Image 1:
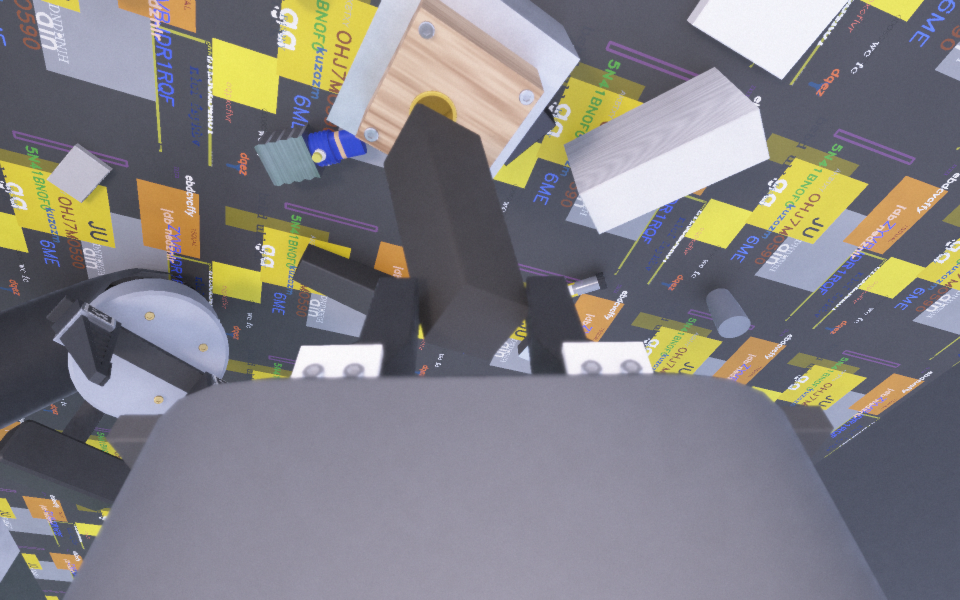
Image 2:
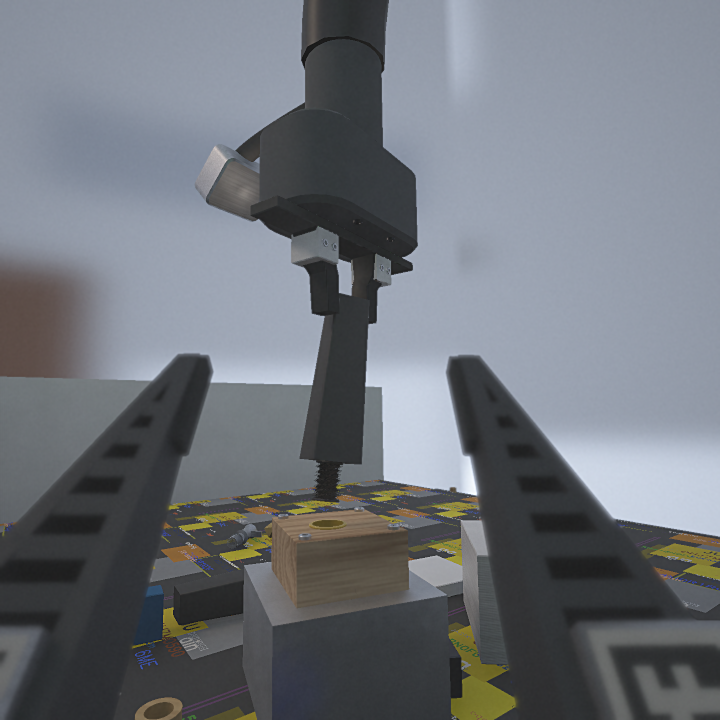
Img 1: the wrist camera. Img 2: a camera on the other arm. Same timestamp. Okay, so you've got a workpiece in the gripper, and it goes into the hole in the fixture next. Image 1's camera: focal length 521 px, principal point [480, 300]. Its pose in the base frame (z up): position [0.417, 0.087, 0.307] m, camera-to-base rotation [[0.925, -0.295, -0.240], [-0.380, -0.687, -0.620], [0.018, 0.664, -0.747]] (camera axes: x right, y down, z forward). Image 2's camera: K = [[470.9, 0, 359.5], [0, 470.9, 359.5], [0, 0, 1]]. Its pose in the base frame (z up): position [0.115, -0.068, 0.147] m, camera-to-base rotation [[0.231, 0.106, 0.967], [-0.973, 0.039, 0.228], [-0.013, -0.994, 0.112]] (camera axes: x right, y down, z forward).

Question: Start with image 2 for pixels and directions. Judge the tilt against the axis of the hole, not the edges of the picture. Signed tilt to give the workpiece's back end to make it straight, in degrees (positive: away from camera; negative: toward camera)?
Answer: -7°
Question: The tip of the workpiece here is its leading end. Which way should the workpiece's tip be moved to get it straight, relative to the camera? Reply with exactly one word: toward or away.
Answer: away
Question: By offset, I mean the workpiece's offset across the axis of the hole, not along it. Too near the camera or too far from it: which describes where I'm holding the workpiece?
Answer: Too near the camera.
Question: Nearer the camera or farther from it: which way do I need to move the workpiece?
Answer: Farther from it.
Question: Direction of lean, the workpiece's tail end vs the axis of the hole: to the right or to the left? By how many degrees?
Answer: 7° right
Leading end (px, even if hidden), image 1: [425, 128]
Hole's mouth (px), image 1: [433, 115]
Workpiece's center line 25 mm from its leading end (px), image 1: [433, 156]
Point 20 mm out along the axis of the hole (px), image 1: [430, 135]
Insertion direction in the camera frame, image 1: [-0.02, -0.66, 0.75]
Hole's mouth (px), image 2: [327, 523]
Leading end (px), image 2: [325, 501]
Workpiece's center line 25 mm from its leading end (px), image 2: [330, 454]
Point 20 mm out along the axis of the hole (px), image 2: [327, 485]
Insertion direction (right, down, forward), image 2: [0.01, 0.99, -0.11]
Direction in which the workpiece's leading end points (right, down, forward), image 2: [-0.10, 0.97, -0.24]
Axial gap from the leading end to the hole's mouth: 12 mm
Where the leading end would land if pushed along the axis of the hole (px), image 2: [325, 524]
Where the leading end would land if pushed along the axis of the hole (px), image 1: [427, 116]
